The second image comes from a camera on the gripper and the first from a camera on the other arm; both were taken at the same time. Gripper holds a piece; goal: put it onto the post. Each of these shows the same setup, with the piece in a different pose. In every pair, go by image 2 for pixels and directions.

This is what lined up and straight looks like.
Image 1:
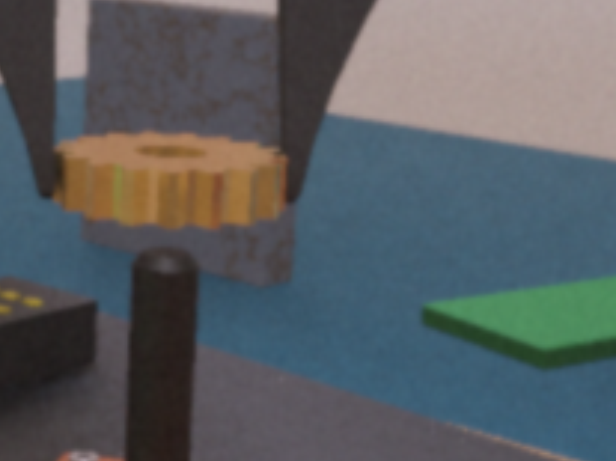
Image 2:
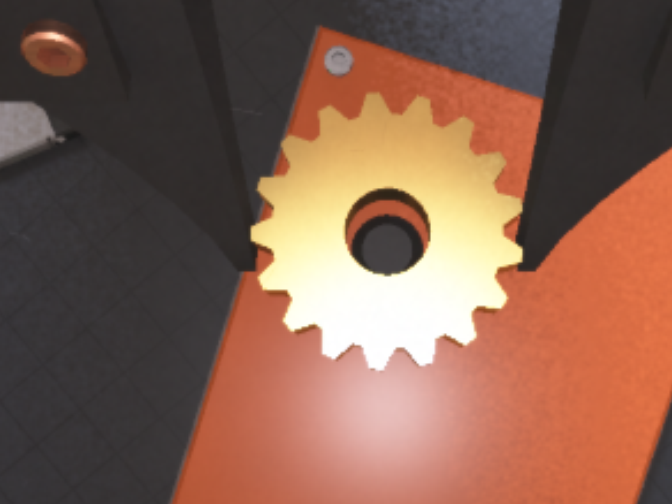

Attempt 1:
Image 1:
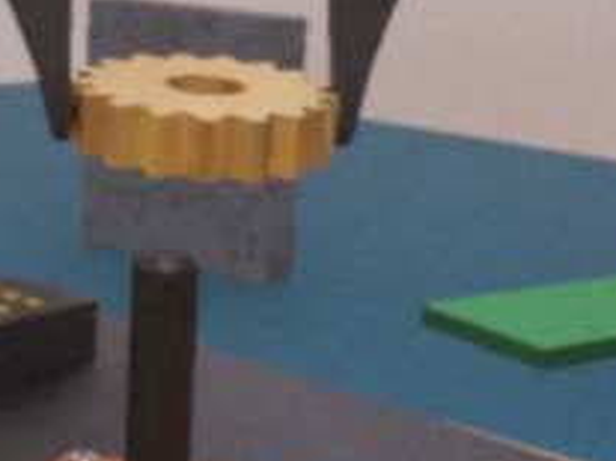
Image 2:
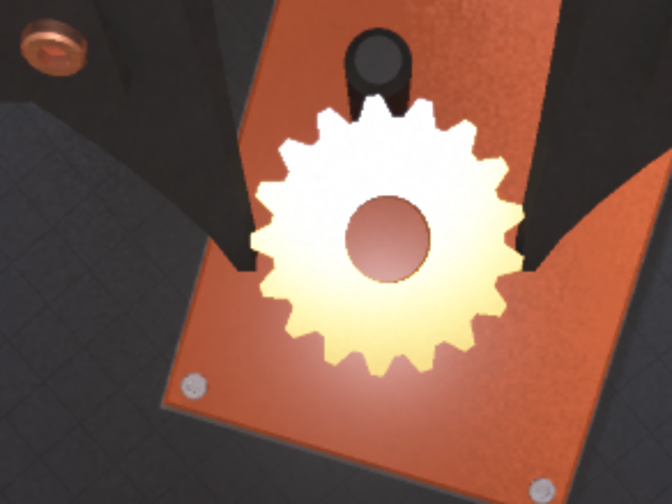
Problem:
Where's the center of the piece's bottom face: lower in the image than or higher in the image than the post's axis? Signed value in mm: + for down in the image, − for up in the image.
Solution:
29.7
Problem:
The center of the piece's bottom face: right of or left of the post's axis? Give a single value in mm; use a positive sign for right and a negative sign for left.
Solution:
1.2
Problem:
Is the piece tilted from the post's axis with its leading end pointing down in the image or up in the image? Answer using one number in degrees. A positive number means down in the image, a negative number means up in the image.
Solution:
-6
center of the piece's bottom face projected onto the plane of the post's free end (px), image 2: [386, 257]

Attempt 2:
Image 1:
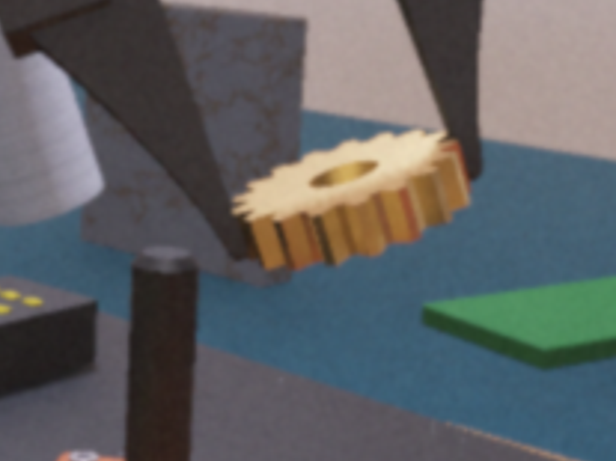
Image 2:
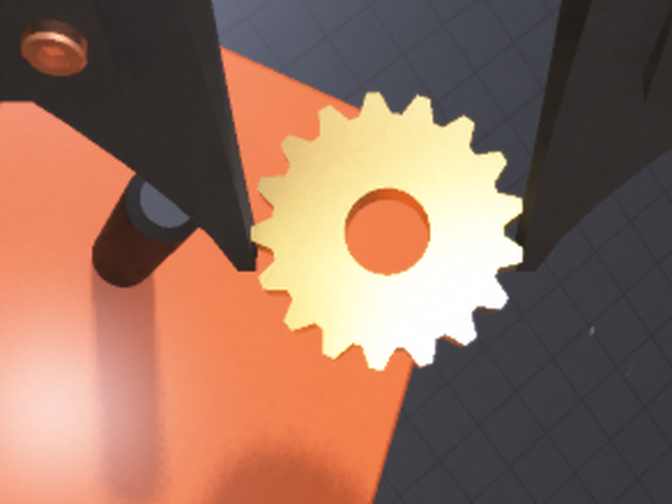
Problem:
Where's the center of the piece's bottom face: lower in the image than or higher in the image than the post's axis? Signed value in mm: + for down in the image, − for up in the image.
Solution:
4.7
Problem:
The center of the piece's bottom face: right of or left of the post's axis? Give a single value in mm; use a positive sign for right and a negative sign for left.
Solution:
28.3
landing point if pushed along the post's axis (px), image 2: [371, 249]

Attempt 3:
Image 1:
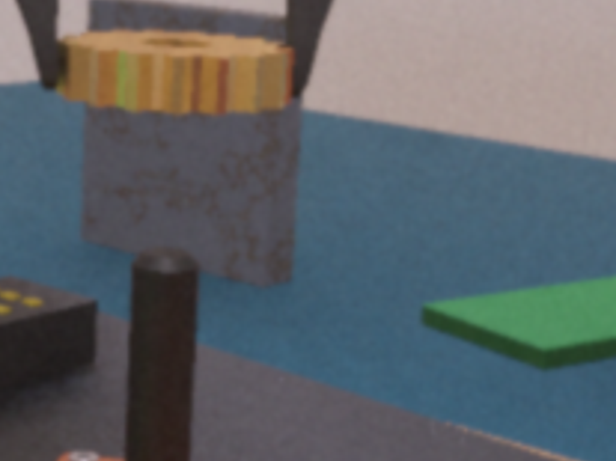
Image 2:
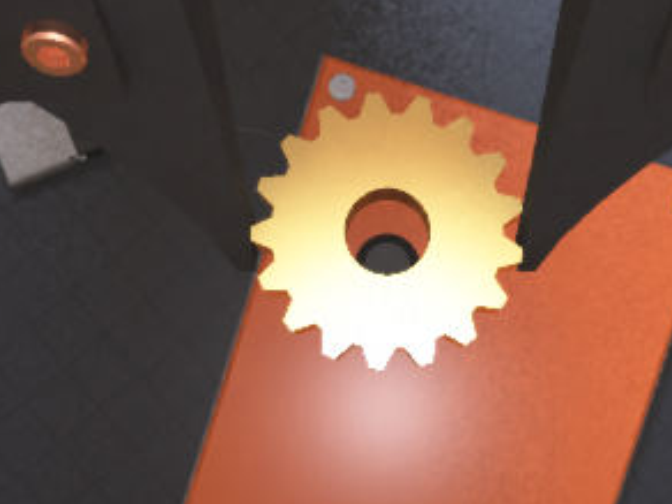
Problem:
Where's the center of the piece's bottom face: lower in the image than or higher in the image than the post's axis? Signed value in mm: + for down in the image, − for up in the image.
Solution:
-0.1
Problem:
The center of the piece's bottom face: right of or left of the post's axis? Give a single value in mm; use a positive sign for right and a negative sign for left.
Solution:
0.0
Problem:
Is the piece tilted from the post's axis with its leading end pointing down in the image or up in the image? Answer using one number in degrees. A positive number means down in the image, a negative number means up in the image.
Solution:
0
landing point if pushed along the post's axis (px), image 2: [387, 265]

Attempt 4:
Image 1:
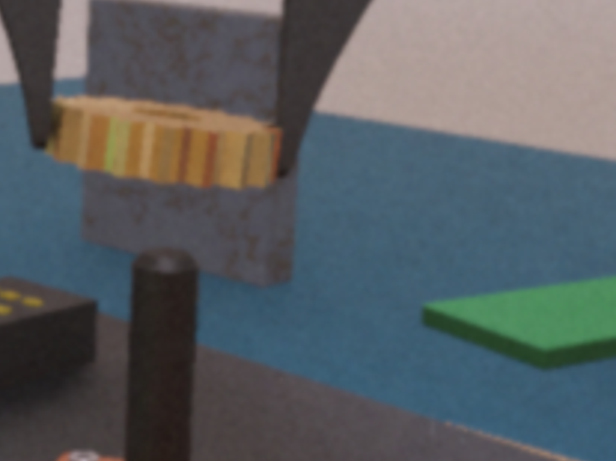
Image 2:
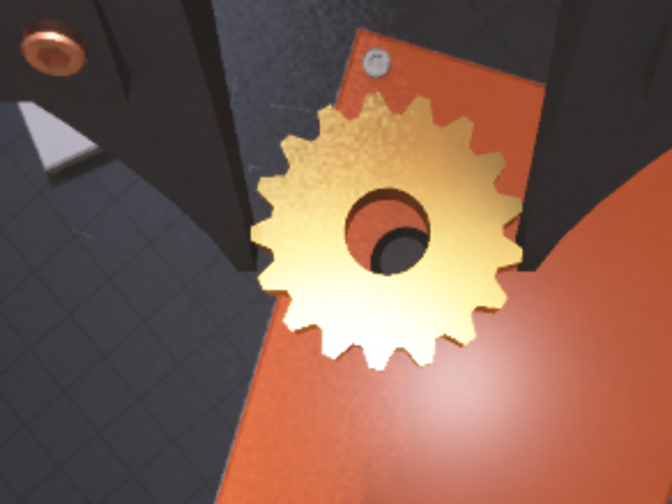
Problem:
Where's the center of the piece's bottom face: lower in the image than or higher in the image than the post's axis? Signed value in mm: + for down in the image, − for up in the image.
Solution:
-1.5
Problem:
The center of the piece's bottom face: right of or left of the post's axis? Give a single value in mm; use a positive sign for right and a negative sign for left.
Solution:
-1.4
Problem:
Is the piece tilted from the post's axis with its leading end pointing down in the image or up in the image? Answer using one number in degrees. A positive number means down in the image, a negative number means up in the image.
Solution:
2
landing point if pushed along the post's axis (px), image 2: [395, 251]

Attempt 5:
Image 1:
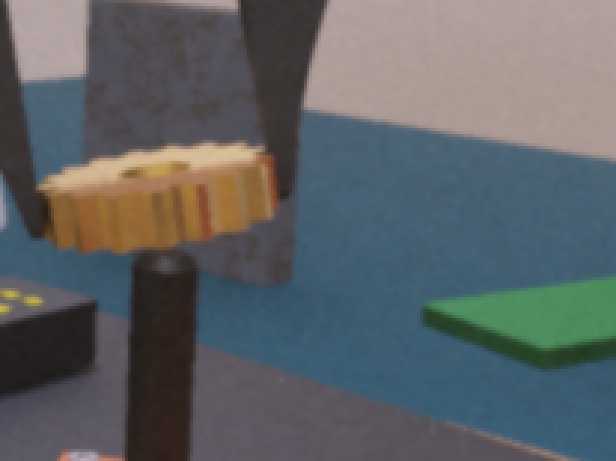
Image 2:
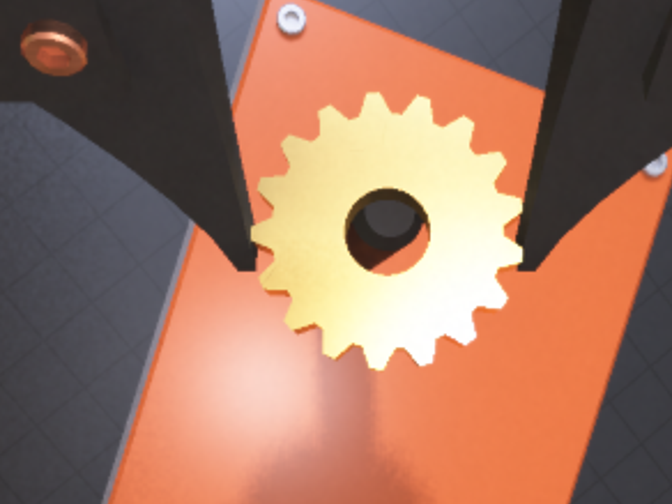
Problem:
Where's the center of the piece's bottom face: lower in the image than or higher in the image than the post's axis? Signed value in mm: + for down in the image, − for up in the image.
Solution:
5.0
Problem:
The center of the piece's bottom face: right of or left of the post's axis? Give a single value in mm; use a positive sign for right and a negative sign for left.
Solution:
-1.5
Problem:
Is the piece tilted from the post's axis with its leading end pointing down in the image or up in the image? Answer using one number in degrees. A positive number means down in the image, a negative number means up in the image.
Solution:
1
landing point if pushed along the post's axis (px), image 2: [379, 247]
